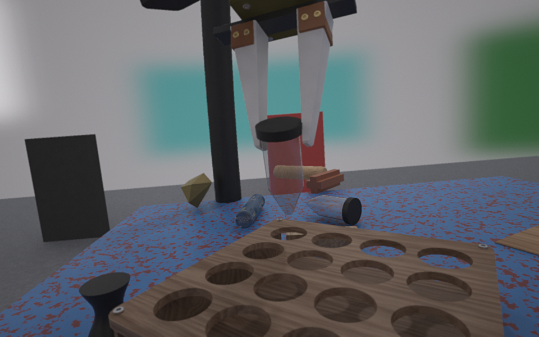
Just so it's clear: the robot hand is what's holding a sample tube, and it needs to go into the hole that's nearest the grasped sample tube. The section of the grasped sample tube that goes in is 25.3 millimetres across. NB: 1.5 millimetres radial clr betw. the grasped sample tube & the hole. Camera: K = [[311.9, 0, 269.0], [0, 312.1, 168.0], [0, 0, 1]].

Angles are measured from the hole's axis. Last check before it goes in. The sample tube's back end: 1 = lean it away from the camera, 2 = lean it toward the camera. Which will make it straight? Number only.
1

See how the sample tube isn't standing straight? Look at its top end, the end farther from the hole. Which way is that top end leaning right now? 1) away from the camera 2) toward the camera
2

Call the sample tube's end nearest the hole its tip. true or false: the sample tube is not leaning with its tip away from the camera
false

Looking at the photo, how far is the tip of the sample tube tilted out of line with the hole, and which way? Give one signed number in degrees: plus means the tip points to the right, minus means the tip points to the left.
3°

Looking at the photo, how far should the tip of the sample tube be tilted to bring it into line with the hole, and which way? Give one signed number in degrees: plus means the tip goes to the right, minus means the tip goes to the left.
-3°

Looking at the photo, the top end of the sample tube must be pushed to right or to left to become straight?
right

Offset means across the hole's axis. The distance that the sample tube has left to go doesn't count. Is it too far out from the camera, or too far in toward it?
Too far in toward the camera, 7.7 mm.
